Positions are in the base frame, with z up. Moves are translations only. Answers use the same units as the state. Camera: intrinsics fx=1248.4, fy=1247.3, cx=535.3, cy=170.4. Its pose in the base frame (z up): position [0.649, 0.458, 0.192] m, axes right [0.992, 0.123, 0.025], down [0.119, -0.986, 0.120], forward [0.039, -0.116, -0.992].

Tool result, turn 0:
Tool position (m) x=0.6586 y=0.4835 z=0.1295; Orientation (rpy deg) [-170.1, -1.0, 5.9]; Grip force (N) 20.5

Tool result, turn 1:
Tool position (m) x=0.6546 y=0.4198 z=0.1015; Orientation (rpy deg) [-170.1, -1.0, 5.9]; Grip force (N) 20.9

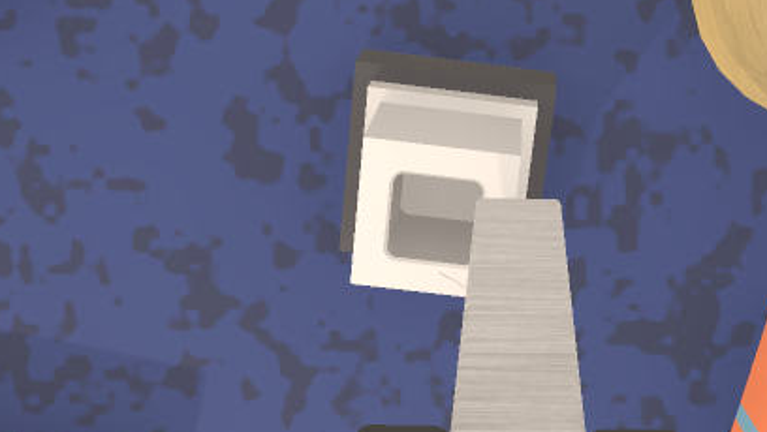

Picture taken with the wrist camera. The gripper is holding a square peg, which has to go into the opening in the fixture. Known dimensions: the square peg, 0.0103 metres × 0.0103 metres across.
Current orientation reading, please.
[-170.1, -1.0, 5.9]

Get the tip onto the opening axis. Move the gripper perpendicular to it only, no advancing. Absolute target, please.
x=0.6438 y=0.4170 z=0.1010
